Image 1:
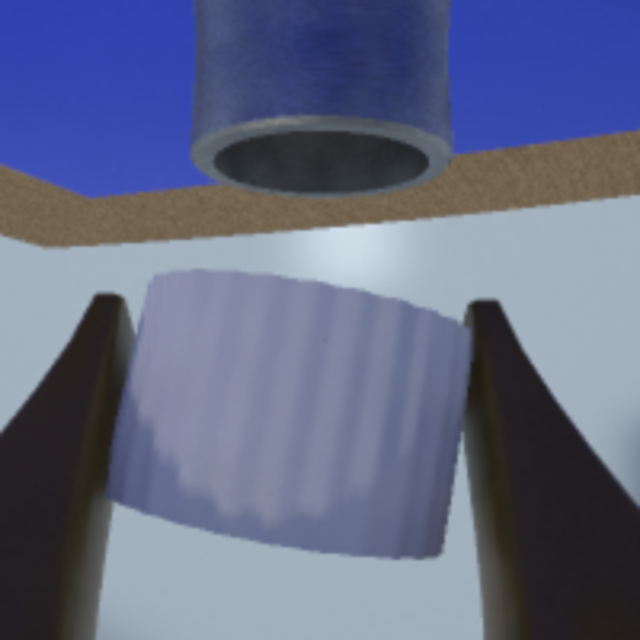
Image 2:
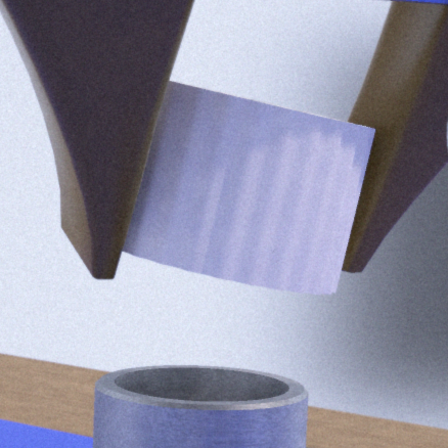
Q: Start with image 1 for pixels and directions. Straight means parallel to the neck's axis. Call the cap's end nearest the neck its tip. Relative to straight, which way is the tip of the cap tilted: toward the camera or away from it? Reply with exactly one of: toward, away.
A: away
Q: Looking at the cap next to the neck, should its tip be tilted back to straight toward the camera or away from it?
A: Its tip should be tilted back toward the camera.
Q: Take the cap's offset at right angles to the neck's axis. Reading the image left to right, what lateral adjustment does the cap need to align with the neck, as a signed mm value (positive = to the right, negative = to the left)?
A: +1.2 mm
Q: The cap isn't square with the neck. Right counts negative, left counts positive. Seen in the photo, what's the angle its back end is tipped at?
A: 9.1°
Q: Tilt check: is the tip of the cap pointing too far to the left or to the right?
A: right
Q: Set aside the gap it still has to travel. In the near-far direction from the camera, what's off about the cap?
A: It's too far from the camera.
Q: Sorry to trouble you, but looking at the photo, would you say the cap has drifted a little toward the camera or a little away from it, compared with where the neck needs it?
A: away
